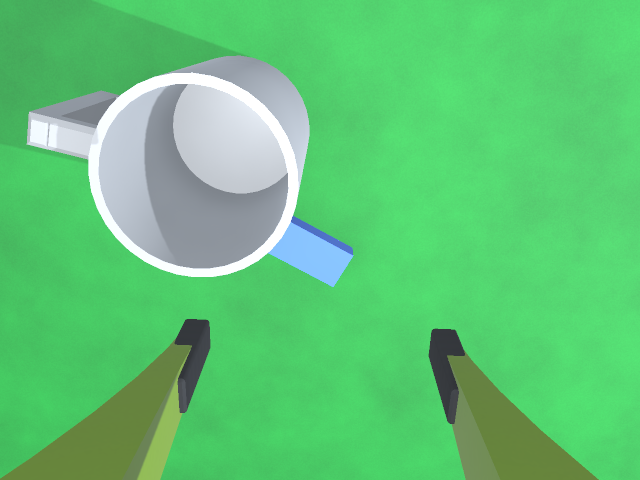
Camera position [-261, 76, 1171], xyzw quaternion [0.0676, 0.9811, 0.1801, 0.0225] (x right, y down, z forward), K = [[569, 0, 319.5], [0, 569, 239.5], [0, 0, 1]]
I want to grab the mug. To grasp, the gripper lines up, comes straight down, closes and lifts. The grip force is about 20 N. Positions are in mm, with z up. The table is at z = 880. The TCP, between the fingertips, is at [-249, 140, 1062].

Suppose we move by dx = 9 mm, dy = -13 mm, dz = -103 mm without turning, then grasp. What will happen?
It's held firmly, and lifts cleanly.
